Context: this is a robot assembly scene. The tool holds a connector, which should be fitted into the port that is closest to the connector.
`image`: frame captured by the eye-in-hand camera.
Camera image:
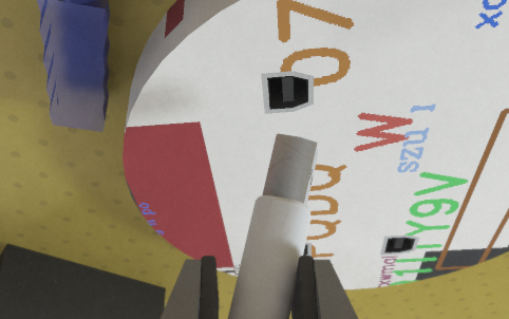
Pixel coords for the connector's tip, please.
(298, 144)
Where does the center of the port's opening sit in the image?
(288, 92)
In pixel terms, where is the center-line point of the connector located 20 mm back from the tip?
(274, 249)
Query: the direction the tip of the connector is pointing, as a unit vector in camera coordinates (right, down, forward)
[0.23, -0.96, 0.18]
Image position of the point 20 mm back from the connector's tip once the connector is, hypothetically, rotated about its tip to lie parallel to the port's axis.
(304, 237)
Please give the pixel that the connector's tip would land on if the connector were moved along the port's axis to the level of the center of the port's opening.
(293, 86)
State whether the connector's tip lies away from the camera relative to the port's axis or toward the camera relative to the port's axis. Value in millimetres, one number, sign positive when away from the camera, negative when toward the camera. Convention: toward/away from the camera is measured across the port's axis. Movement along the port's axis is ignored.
-1.3
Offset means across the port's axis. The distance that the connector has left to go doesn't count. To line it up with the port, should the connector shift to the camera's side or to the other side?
the other side
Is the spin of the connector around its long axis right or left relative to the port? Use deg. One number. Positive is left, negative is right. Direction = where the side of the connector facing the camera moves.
+1.0
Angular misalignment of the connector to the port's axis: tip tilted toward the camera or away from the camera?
toward
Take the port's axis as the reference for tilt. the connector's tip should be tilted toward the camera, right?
no
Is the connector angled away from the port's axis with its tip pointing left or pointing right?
right
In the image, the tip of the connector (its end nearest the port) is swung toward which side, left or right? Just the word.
right
